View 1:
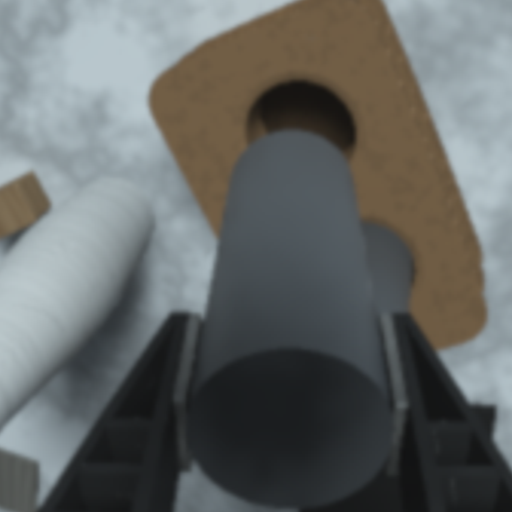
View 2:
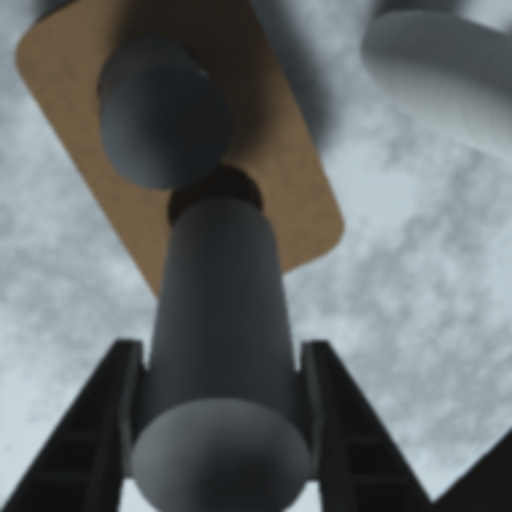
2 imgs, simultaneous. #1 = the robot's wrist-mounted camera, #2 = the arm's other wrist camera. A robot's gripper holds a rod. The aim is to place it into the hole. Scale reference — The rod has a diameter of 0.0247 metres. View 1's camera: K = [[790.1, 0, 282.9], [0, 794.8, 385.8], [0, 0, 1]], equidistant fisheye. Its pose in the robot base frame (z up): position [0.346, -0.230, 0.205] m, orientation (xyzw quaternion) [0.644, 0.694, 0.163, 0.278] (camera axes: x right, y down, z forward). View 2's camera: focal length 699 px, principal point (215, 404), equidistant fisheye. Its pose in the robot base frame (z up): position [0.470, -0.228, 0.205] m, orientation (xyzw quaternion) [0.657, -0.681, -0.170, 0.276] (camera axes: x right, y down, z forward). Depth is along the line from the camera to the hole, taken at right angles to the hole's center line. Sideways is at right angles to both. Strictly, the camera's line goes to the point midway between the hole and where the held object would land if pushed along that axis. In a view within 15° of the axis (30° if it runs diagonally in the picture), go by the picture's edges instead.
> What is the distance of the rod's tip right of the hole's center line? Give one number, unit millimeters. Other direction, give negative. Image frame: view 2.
-2.1
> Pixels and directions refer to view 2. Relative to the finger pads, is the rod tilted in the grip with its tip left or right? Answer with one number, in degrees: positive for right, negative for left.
0
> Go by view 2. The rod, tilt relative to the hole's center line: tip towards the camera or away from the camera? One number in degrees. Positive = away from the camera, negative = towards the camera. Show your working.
Tip at (222, 248)
50 mm back along its center line: (221, 371)
If it were straight, that would be at (271, 371)
The difference has a component of 15.6 px towards the camera
At about 4.9 px/mm, that's 15.6 / 4.9 = 3.2 mm
Its back end leans asin(3.2 / 50) = 4° that way, so its tip points away from the camera
Final answer: 4
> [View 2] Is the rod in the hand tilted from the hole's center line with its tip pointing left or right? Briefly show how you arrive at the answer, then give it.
Tip at (222, 248)
50 mm back along its center line: (221, 371)
If it were straight, that would be at (271, 371)
The difference has a component of 45.7 px left
At about 6.04 px/mm, that's 45.7 / 6.04 = 7.6 mm
Its back end leans asin(7.6 / 50) = 9° that way, so its tip points right
Final answer: right
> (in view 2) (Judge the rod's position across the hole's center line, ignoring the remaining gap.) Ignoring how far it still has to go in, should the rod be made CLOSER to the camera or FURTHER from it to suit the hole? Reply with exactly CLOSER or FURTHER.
FURTHER
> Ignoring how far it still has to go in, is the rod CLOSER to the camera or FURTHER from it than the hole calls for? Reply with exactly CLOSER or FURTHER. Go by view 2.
CLOSER
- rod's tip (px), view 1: (291, 189)
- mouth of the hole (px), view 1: (299, 135)
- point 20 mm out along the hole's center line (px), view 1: (284, 164)
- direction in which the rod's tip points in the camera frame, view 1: [0.01, -0.60, 0.80]
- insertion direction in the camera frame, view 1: [0.18, -0.58, 0.79]
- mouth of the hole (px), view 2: (216, 210)
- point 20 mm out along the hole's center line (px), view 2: (229, 240)
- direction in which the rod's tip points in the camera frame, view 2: [0.01, -0.60, 0.80]
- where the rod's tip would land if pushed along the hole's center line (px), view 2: (205, 204)
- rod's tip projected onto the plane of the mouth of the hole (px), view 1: (312, 143)
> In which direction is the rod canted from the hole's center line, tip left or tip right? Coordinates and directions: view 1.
left
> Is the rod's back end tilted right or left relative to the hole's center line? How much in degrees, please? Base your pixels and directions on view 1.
right, 9°
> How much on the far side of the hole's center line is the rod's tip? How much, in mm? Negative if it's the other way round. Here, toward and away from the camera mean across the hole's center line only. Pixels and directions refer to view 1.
0.6
